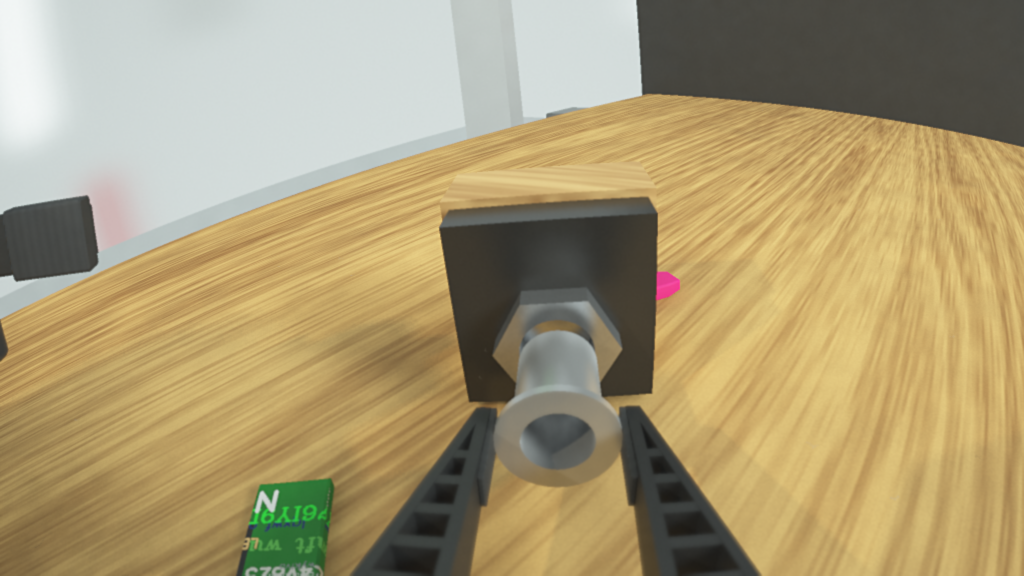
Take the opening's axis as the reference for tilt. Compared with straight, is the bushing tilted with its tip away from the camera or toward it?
It's tilted with its tip away from the camera.

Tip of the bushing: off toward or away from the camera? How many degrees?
Away, 2°

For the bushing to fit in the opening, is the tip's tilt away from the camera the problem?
Yes

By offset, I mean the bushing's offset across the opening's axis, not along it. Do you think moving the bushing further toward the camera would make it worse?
Yes

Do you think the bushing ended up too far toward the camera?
Yes

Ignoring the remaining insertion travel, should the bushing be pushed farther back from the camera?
Yes.
